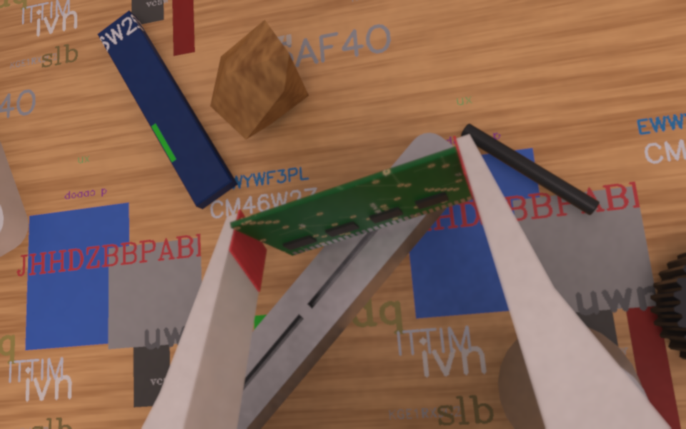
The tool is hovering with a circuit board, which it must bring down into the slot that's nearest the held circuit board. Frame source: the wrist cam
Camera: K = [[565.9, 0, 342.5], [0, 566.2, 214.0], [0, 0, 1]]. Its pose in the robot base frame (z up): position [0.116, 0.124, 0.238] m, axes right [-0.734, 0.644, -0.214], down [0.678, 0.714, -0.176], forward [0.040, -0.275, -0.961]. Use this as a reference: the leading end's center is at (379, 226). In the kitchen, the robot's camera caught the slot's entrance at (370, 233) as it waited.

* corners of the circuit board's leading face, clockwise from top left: (294, 250), (469, 195), (471, 200), (295, 255)
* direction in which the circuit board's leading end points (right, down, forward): [0.31, 0.25, 0.92]
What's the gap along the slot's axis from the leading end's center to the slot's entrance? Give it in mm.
Hard to tell when looking along the axis: probably 0 to 20 mm. A look from the side would help.
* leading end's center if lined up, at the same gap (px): (368, 231)
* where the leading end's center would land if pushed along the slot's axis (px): (381, 228)
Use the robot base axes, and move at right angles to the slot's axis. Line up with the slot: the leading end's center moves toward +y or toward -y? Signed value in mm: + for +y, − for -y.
-1
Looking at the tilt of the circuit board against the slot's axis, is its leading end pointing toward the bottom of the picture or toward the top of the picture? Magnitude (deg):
4 degrees down
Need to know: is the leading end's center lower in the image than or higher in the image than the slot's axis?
higher
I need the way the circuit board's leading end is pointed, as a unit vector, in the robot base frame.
[-0.03, 0.12, -0.99]
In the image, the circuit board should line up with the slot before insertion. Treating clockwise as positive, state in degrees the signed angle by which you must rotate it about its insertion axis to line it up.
-34°
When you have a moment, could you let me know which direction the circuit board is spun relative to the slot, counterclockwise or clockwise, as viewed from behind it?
Clockwise
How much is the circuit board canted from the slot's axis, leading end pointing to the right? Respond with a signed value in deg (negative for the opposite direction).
6
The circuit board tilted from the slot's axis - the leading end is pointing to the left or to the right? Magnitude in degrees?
6 degrees right
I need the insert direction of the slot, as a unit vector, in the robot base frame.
[0.00, 0.00, -1.00]
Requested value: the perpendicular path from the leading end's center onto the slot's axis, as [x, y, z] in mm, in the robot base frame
[3.7, -1.1, 0.0]
